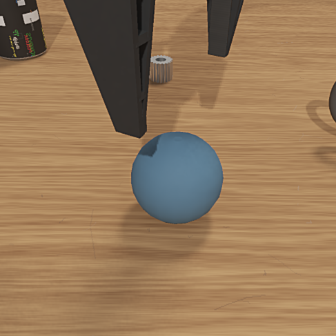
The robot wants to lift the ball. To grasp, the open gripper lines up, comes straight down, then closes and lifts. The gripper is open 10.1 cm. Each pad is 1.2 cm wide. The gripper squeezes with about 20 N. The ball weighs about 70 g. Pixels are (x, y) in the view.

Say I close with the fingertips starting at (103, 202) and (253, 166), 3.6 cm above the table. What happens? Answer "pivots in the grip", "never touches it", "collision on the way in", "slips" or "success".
success
